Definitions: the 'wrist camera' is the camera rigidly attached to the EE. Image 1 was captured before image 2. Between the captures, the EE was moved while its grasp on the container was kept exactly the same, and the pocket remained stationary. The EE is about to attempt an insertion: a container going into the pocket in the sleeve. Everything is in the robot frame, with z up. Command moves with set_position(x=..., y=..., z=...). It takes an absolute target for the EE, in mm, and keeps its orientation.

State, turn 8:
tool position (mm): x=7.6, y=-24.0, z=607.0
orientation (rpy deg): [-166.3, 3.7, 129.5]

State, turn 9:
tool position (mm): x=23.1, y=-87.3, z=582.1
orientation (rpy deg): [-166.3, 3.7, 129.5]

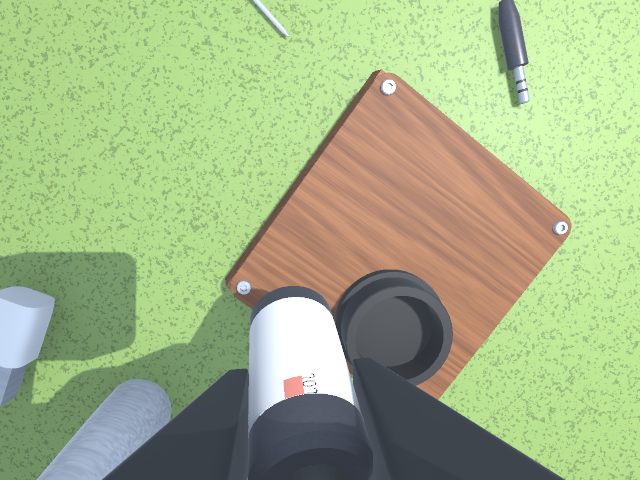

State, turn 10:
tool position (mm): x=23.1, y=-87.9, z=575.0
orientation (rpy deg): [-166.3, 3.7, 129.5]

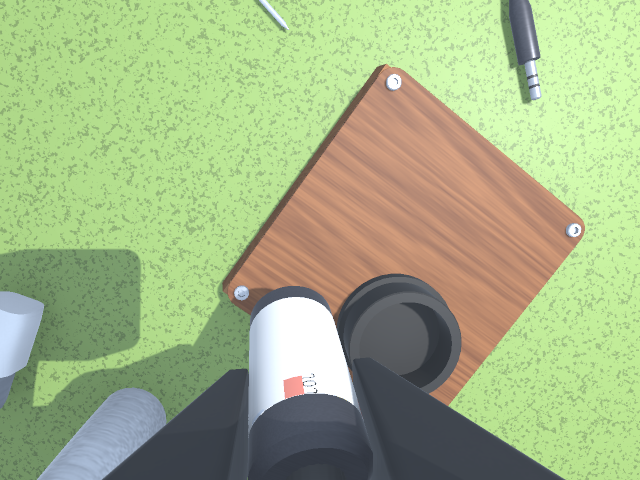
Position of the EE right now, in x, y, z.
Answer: x=23.1, y=-87.9, z=575.0
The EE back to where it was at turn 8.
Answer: set_position(x=7.6, y=-24.0, z=607.0)
